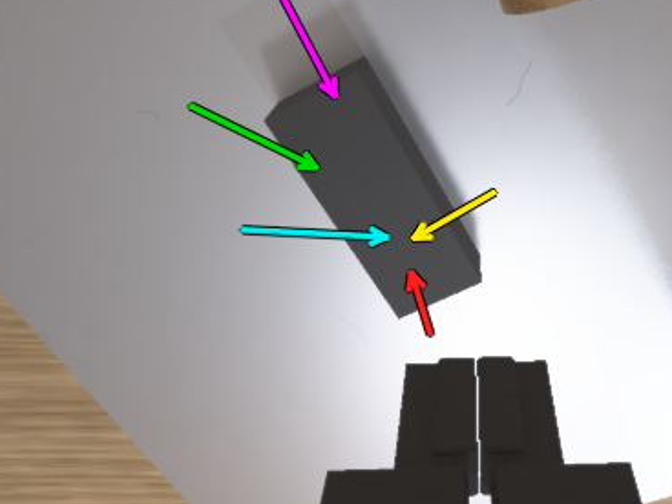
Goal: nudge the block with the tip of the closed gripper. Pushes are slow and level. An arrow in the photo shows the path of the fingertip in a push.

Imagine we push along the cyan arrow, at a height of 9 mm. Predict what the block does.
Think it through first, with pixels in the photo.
The push goes from [243, 229] to [386, 237].
In the photo, it goes mostly right.
The center of mass is at [382, 194].
The push's line passes below the center of mass.
Pushing right, below the center of mass, turns it counterclockwise.
Answer: It slides, and turns counterclockwise by about 30° (seen from above).
